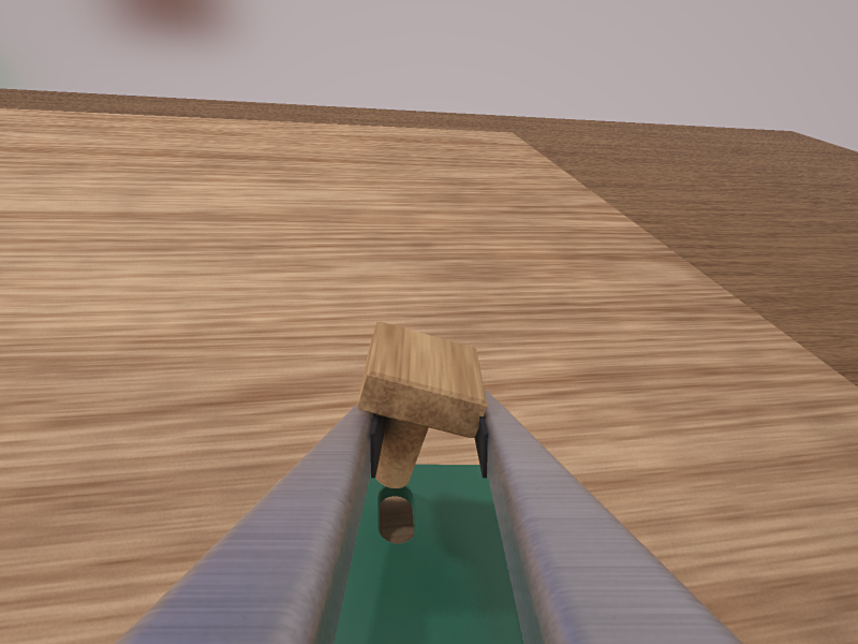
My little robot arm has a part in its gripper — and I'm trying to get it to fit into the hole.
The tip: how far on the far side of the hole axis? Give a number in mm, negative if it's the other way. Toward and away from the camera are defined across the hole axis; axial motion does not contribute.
3.6

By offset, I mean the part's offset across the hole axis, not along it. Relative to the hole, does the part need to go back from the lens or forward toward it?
Forward toward the lens, 3.6 mm.

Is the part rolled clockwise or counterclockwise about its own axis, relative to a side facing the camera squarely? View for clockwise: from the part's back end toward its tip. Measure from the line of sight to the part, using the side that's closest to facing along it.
Counterclockwise

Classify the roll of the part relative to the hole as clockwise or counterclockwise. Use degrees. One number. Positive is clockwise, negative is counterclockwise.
5

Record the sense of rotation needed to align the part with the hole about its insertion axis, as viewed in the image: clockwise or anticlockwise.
anticlockwise

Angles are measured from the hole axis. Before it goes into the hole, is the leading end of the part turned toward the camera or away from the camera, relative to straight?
toward
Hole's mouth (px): [396, 511]
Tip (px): [391, 464]
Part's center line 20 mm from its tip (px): [409, 412]
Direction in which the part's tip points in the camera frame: [-0.30, 0.87, 0.39]
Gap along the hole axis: 16.6 mm
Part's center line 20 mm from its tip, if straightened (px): [395, 414]
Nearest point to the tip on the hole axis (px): [400, 474]
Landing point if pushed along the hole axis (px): [388, 501]
